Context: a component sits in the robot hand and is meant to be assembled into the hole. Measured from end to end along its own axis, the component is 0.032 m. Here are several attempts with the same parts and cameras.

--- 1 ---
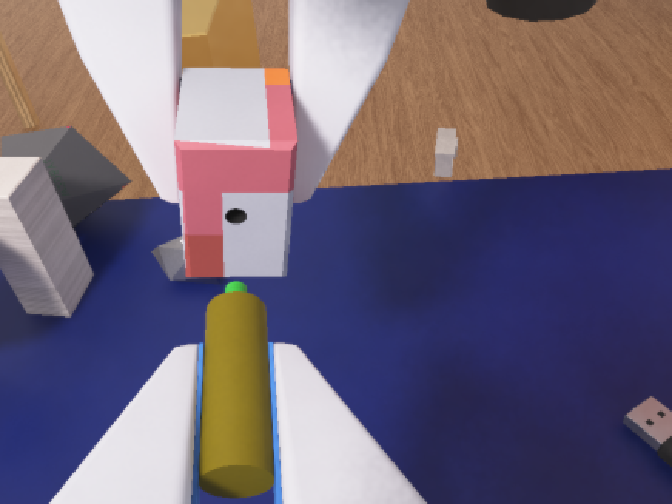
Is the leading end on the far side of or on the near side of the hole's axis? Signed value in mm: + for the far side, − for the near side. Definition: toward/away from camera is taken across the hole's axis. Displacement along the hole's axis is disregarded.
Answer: 0.0
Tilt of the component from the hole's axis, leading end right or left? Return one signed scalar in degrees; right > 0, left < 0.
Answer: 0.0
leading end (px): [236, 288]

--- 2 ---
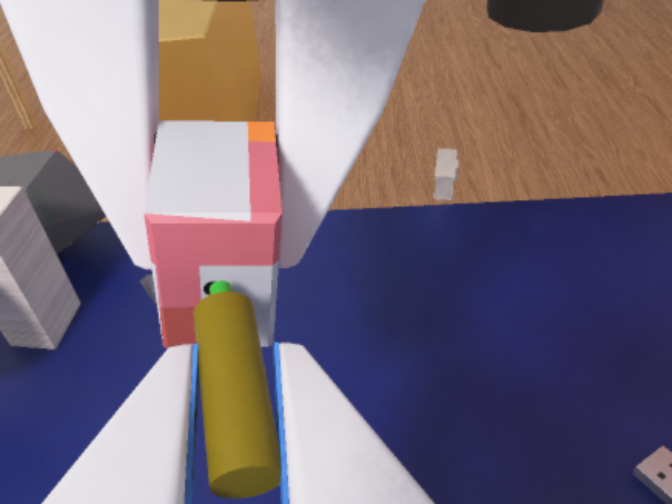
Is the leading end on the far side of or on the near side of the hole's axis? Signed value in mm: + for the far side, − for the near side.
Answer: -2.6
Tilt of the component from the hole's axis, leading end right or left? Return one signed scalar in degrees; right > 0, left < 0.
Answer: -6.9
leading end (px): [220, 287]

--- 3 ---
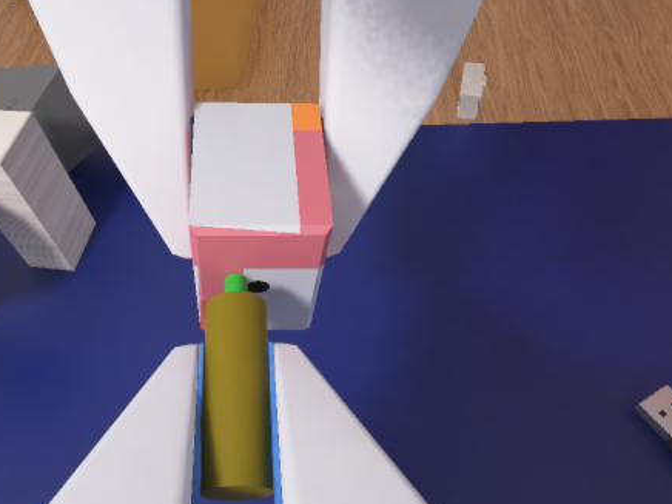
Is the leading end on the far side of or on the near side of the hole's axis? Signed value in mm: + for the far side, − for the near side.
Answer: -2.8
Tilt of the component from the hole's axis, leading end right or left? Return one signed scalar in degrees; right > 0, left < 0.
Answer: 0.0
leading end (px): [236, 279]

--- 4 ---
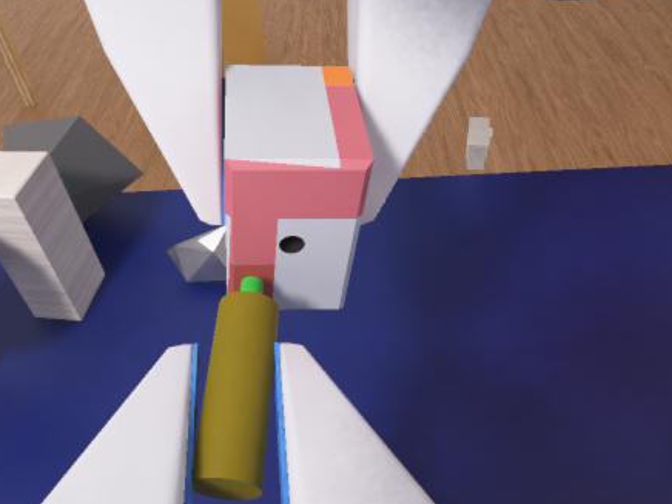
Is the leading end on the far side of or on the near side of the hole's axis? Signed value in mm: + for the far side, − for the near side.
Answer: 6.3
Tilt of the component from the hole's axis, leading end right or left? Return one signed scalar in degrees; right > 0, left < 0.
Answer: 7.8
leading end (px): [252, 282]

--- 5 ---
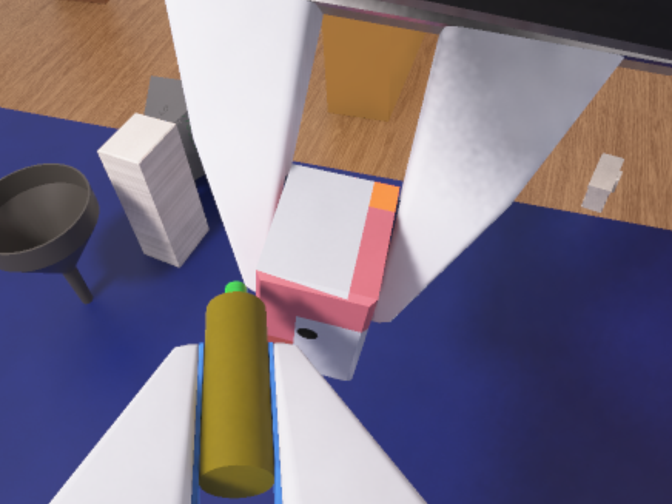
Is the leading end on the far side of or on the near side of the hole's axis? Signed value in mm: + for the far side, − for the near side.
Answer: -14.6
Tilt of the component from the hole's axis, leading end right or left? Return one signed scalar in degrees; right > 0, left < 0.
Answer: -16.2
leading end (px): [236, 288]

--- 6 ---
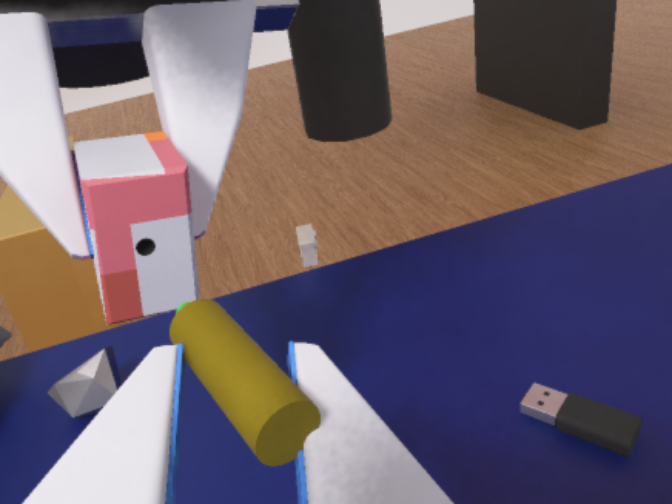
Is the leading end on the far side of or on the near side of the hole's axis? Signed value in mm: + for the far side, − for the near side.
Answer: -1.8
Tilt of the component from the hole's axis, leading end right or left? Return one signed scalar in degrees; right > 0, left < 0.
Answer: -10.3
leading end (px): [185, 311]

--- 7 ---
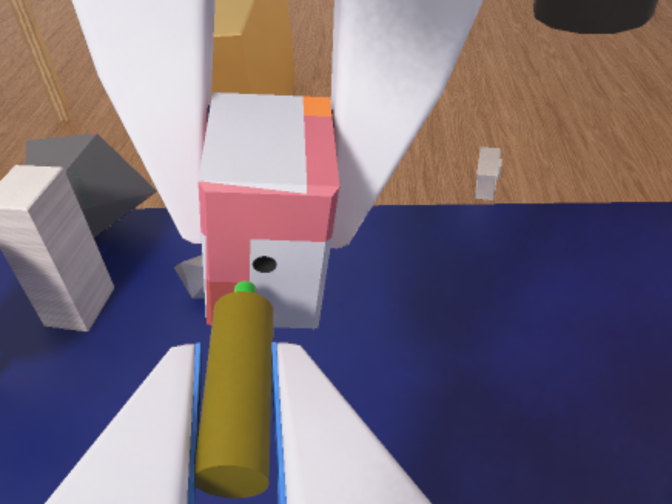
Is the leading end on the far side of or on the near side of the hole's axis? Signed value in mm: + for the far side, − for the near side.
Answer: 2.8
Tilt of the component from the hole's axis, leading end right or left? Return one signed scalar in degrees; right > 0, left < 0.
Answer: 0.6
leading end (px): [245, 288]

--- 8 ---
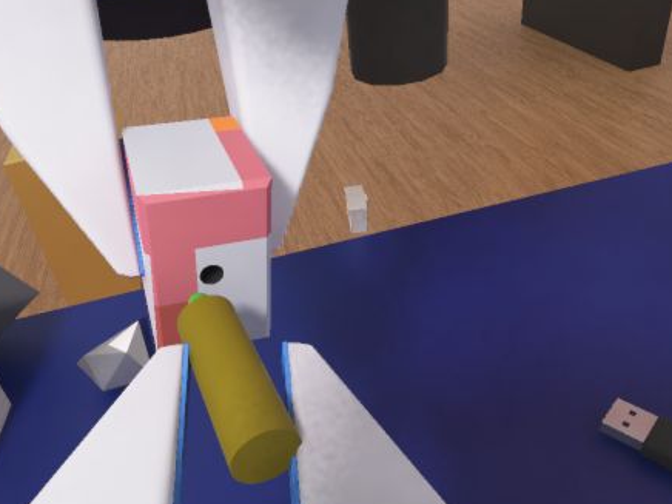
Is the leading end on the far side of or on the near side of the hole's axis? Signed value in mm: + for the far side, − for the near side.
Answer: 3.0
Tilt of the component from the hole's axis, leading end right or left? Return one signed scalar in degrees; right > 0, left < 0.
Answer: -4.1
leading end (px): [198, 301]
